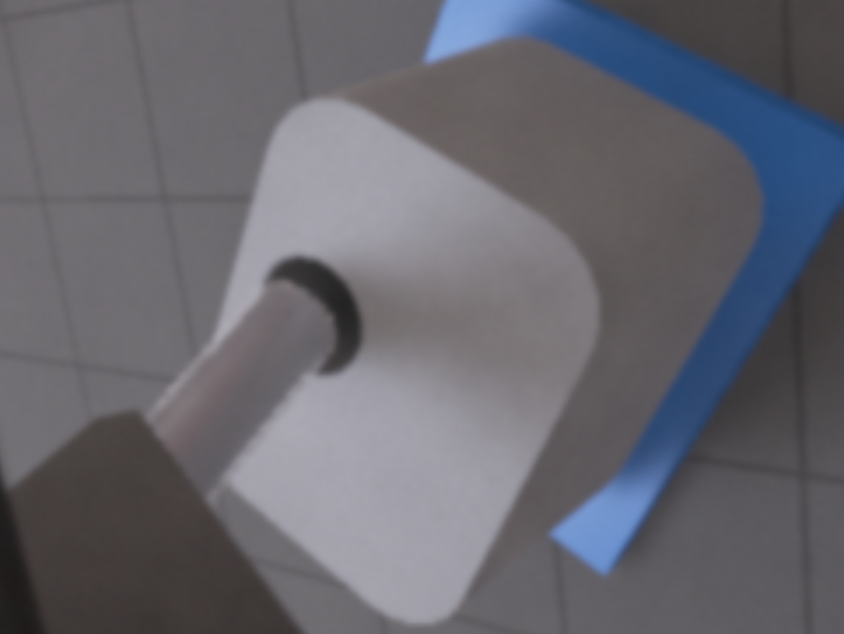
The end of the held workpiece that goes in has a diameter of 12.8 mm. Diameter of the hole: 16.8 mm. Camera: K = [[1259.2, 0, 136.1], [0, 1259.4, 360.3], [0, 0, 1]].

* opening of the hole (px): (309, 317)
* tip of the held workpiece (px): (297, 315)
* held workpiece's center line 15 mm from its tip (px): (236, 390)
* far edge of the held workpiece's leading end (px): (273, 326)
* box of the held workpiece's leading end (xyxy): [261, 282, 335, 348]
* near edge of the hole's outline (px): (351, 296)
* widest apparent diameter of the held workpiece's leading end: 87 px
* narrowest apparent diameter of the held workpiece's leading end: 50 px
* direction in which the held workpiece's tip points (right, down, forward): [0.59, -0.65, 0.49]
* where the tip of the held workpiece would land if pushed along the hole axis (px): (308, 310)

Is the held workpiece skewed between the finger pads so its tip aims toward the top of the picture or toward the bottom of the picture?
up

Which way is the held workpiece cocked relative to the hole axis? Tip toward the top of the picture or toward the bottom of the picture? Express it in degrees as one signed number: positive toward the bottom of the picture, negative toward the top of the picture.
-20

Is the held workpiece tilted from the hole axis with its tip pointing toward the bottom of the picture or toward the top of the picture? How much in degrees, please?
20° up

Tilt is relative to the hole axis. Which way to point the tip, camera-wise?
Away from the camera.
